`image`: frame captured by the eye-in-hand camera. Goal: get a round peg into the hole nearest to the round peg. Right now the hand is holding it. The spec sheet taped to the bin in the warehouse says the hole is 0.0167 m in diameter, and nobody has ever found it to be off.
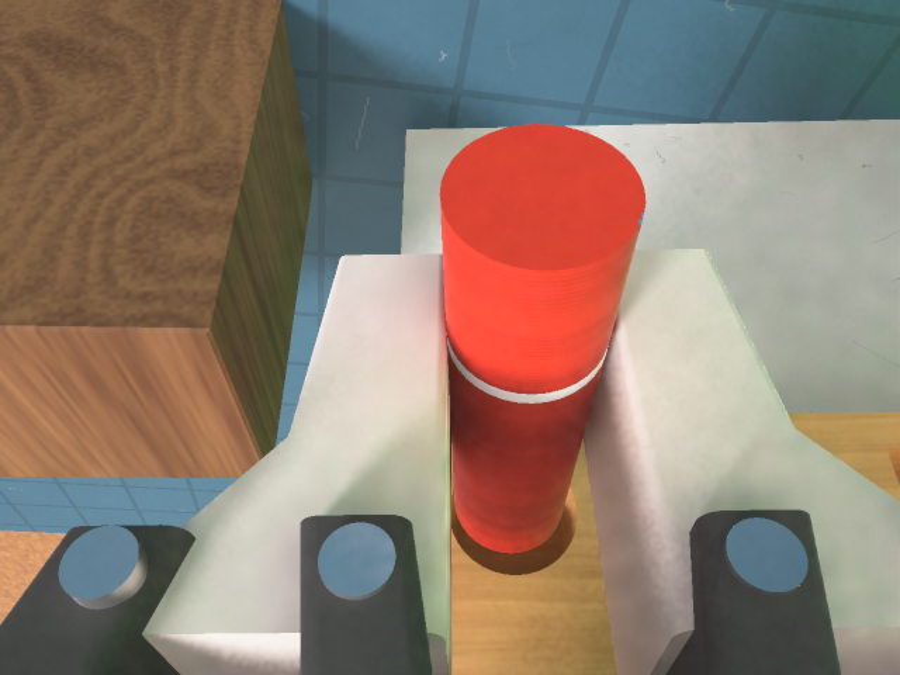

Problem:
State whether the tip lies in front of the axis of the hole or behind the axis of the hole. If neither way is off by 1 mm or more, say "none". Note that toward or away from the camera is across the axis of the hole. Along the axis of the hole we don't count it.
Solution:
none

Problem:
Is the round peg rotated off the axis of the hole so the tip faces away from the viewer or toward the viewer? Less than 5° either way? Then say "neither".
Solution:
neither

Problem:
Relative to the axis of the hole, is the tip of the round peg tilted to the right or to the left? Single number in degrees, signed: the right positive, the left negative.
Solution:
0
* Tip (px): [508, 499]
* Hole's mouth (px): [512, 511]
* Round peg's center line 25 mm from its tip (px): [519, 400]
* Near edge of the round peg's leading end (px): [502, 552]
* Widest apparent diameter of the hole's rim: 129 px
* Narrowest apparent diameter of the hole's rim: 121 px
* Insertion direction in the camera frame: [0.02, 0.57, 0.82]
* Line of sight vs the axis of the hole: 22°
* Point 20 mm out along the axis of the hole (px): [521, 442]
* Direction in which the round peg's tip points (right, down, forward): [0.02, 0.57, 0.82]
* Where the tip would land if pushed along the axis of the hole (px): [507, 513]
